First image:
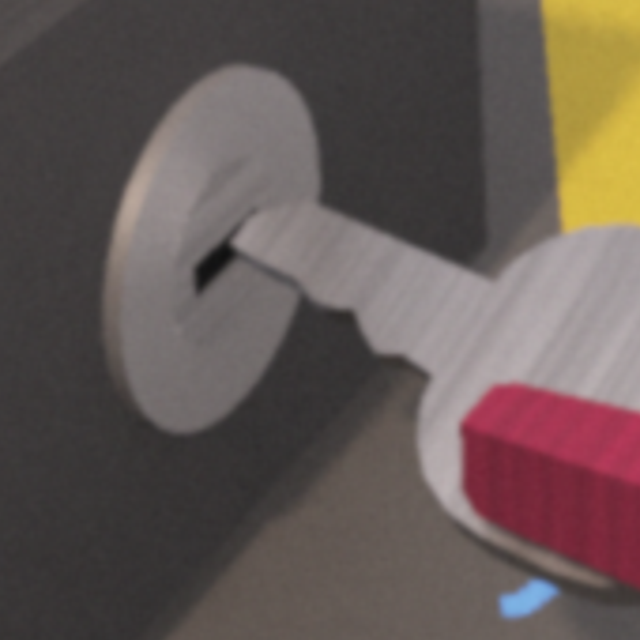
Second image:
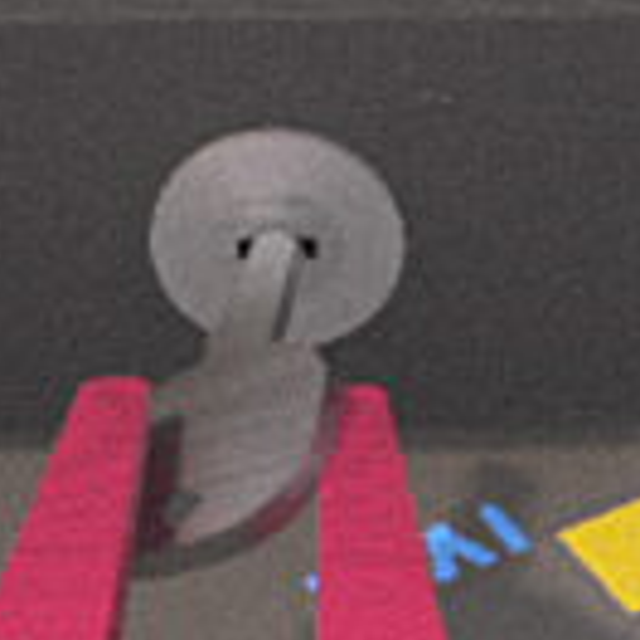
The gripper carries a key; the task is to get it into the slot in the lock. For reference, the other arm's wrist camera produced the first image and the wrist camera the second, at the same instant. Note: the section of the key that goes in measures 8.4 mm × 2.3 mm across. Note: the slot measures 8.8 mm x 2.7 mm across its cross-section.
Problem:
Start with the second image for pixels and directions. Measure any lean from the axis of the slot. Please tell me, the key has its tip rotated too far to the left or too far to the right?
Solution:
Too far to the right.
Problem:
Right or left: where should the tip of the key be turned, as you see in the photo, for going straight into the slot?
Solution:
left
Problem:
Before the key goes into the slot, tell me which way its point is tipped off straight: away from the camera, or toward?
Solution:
Toward
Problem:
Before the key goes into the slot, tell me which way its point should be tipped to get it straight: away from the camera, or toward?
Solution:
Away
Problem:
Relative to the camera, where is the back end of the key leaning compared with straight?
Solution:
Away from the camera
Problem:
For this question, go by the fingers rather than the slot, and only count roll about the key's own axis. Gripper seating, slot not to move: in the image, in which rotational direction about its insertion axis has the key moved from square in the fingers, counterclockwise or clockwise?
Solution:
Counterclockwise
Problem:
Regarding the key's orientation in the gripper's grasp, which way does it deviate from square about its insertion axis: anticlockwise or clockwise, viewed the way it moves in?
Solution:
Anticlockwise
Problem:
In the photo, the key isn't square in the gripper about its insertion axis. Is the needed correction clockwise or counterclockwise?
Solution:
Clockwise
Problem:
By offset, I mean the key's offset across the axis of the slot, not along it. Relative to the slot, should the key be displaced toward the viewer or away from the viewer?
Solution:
Away from the viewer
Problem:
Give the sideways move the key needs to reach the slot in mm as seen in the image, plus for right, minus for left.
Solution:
+1 mm
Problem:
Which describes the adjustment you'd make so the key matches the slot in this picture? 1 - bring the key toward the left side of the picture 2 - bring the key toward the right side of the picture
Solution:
2
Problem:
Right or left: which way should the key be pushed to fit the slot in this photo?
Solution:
It should be pushed to the right.
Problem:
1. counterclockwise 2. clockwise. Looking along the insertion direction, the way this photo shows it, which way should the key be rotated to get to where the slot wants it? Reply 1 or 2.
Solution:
2
